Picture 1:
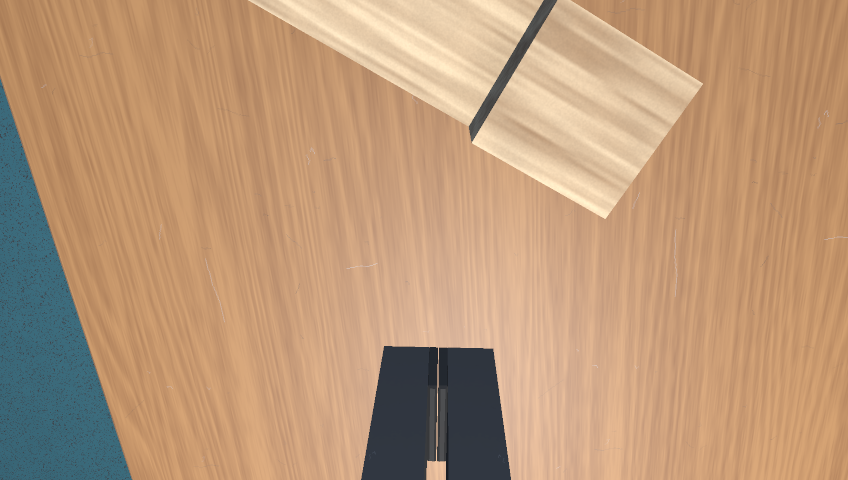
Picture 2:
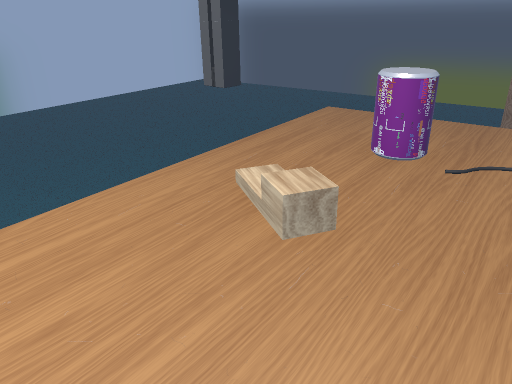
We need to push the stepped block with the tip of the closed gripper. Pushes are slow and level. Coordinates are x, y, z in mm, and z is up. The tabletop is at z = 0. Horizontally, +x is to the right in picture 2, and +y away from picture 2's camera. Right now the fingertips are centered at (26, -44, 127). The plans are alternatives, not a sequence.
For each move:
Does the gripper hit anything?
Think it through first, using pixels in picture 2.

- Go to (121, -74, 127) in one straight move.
Path of the gripper's tip: (222, 85) to (346, 89)
Height above the table: 127 mm to 127 mm
Nothing is in the way.
Answer: No

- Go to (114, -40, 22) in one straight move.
Path of the gripper's tip: (222, 85) to (323, 199)
Height above the table: 127 mm to 22 mm
After 111 mm, a finger hits the stepped block at (313, 177).
Answer: Yes

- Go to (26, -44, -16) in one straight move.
Path of the gripper's tip: (222, 85) to (230, 238)
Height above the table: 127 mm to -16 mm
After 128 mm, a finger hits the table at (237, 221).
Answer: Yes
